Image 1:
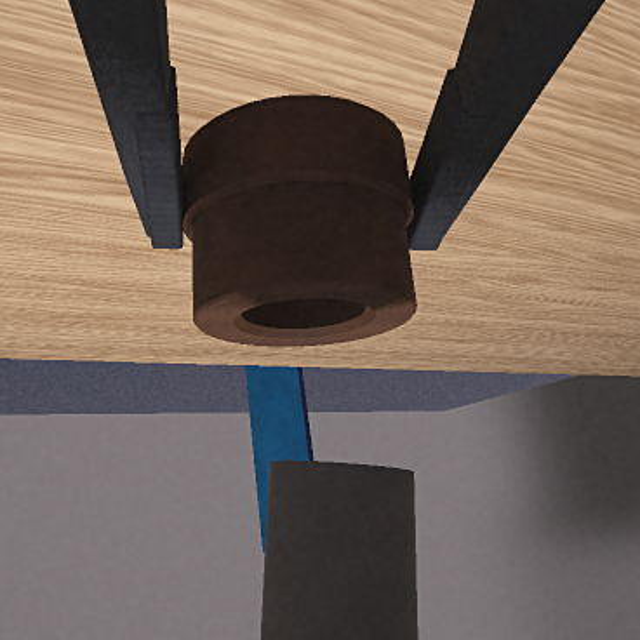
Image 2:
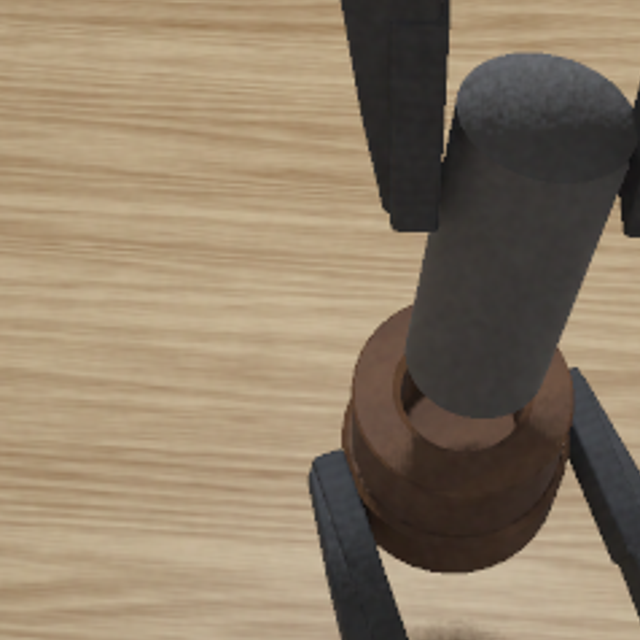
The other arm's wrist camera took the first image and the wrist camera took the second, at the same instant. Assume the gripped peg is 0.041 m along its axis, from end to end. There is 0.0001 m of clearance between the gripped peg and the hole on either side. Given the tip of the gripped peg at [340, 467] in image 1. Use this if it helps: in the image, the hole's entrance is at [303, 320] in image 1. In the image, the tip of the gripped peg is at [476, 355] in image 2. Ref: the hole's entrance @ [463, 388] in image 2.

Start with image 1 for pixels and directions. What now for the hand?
Swing the gripped peg's back end 6° right, pivoting on its tip. Move the gripped peg 3 mm left and 5 mm to the far side. Then push it straight in.
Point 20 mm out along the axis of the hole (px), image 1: [314, 467]
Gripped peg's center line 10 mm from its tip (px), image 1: [339, 556]
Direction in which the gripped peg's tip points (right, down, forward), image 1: [0.07, -0.92, 0.38]
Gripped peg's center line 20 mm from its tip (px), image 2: [506, 254]
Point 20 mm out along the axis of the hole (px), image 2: [476, 315]
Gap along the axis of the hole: 21 mm
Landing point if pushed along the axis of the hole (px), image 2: [462, 428]
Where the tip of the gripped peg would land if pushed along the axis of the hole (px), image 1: [327, 308]
